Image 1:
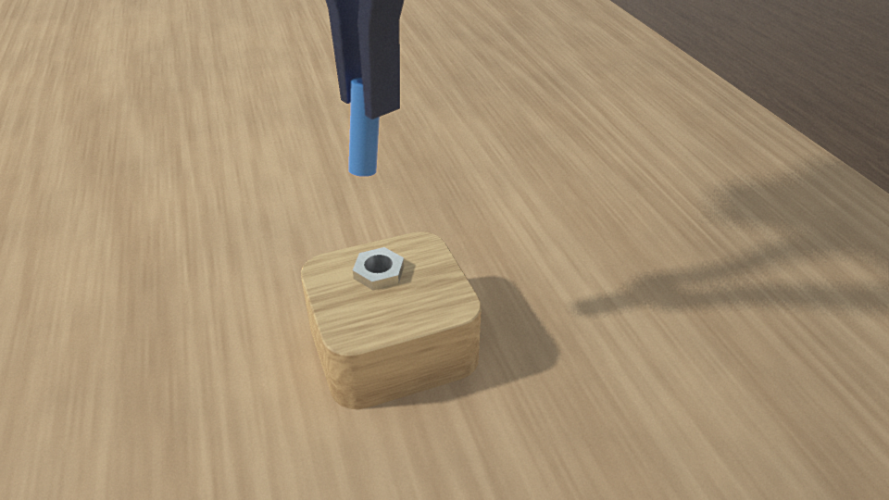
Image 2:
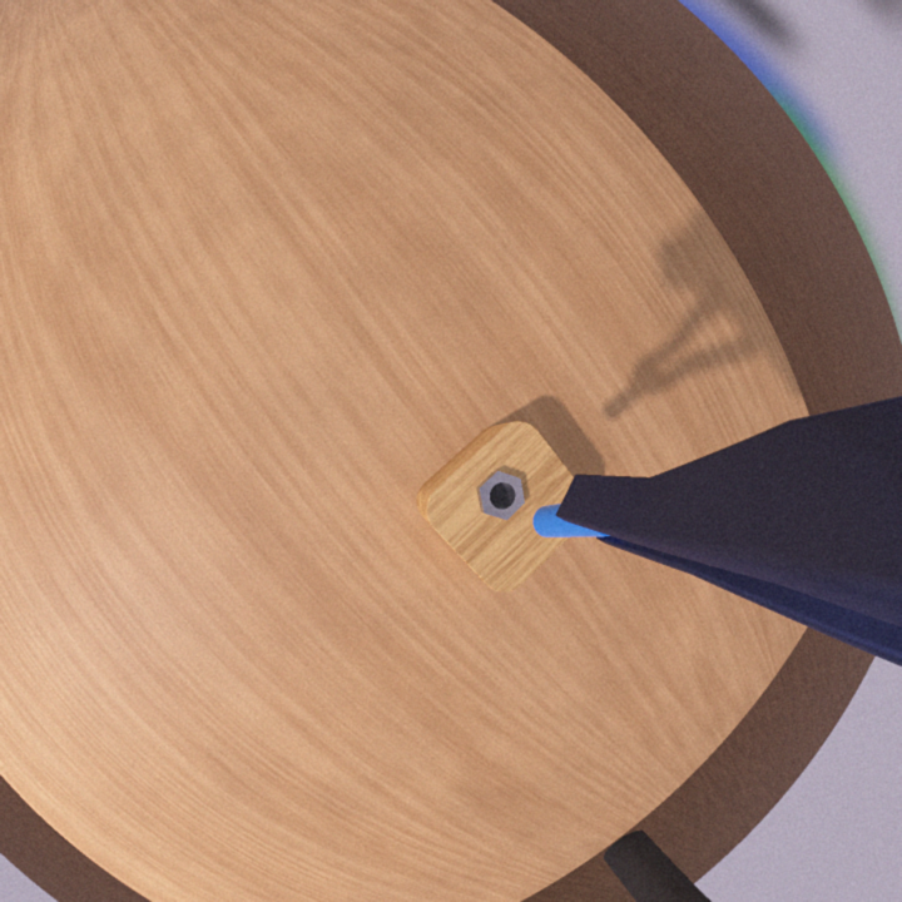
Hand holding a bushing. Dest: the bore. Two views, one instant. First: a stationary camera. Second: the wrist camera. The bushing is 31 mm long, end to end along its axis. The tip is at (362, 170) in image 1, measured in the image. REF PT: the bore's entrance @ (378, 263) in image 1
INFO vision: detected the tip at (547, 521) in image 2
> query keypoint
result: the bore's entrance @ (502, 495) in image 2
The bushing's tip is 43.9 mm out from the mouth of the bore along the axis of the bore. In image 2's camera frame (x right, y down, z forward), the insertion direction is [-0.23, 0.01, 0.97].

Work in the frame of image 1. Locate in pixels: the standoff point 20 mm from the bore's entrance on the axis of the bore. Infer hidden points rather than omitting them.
(374, 222)
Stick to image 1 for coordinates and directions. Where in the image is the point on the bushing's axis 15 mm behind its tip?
(364, 128)
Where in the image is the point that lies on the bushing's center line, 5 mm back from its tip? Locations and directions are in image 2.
(555, 520)
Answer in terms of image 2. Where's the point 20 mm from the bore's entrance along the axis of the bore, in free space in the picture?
(521, 501)
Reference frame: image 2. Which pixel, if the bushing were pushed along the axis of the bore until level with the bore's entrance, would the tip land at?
(498, 503)
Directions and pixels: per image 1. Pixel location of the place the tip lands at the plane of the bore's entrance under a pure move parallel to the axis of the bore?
(371, 268)
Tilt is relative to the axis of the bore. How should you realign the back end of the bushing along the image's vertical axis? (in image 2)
Tilt it down
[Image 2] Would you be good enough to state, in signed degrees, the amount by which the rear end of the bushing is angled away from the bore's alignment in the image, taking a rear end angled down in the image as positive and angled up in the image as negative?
-11°
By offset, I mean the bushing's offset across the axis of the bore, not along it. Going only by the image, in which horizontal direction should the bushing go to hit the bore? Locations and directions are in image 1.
Rightward
